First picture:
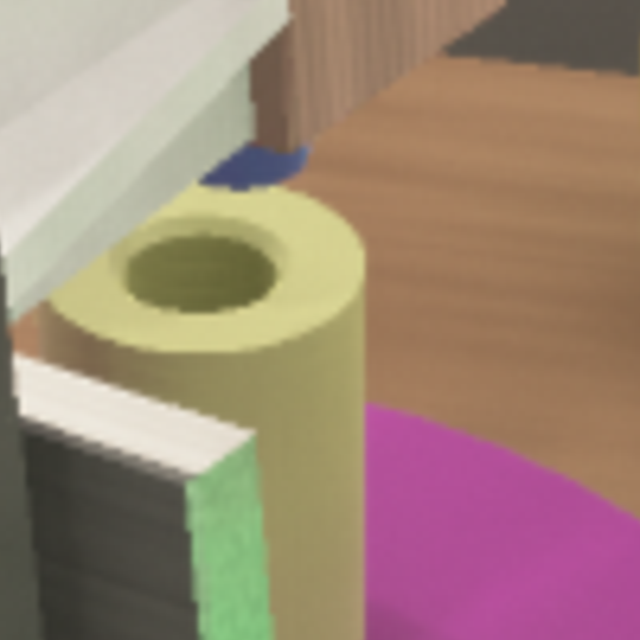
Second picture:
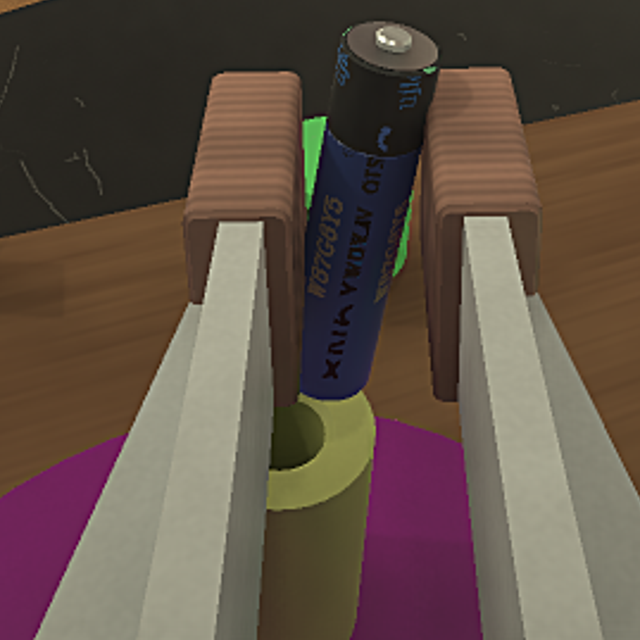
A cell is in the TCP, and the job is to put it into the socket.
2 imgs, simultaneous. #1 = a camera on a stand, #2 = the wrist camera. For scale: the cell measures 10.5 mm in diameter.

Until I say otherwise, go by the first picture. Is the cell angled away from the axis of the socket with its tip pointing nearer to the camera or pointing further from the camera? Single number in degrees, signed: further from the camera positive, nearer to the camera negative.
3
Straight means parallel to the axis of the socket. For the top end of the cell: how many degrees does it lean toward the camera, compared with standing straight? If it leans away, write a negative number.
+3°
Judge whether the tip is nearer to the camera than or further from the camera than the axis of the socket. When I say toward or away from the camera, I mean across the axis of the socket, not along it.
Nearer
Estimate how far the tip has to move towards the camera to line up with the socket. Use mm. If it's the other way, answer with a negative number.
-4.7
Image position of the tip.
[232, 151]
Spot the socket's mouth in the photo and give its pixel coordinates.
[200, 263]
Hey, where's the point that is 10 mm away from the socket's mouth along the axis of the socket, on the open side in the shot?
[198, 142]
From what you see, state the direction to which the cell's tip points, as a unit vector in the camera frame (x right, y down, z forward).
[0.00, 0.80, 0.59]
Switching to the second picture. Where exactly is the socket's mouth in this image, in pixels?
[281, 426]
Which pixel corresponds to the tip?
[325, 368]
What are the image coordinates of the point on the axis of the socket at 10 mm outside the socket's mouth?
[285, 365]
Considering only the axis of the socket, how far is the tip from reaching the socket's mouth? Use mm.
12.2 mm
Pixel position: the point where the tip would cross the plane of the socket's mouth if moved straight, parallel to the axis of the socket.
[319, 443]
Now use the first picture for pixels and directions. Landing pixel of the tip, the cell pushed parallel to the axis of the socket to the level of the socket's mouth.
[233, 299]
